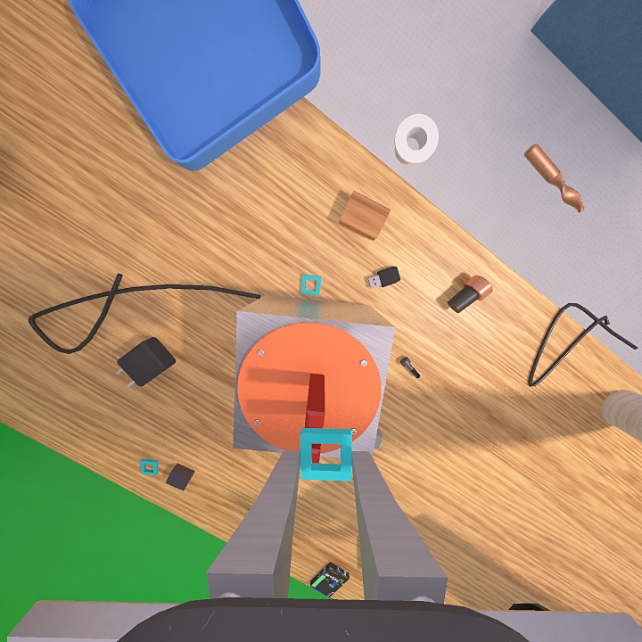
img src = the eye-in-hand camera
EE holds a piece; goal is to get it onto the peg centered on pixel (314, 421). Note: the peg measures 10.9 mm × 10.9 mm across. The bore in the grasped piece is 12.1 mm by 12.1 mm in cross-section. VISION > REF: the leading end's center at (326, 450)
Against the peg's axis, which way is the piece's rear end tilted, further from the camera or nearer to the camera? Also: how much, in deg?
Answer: 3.8 deg nearer

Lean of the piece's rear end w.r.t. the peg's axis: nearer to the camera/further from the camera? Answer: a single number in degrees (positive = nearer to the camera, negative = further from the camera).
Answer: 3.8

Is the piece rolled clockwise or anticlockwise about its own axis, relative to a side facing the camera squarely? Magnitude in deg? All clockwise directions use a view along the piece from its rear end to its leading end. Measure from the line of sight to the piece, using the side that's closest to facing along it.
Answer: 2.5 deg anticlockwise

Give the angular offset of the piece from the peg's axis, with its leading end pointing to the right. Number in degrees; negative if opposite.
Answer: 2.7

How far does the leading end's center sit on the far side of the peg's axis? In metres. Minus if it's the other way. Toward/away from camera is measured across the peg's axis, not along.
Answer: -0.0113

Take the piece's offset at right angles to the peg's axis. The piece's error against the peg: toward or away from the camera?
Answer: Toward

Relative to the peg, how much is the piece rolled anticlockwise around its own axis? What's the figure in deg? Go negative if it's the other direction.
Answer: 6.3

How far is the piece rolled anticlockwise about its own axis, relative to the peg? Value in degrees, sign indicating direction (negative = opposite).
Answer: 6.3

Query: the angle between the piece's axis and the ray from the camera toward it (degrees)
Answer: 36.4

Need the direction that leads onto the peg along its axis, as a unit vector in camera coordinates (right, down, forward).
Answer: [0.00, -0.22, 0.98]

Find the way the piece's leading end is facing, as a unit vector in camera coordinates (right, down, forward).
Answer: [0.05, -0.16, 0.99]

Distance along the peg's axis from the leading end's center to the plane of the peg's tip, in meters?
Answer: 0.0362 m

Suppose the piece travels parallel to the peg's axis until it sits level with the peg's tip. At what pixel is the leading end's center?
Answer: (325, 404)

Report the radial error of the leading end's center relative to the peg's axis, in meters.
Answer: 0.0127
